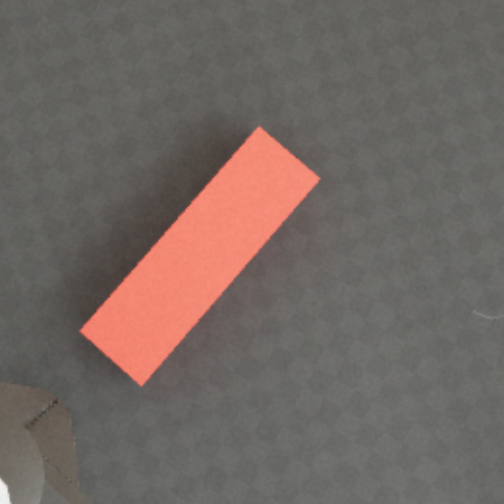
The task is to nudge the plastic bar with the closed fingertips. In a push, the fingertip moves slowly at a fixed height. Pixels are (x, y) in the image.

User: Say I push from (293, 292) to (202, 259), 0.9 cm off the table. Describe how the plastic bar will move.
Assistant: It slides along with almost no turn.
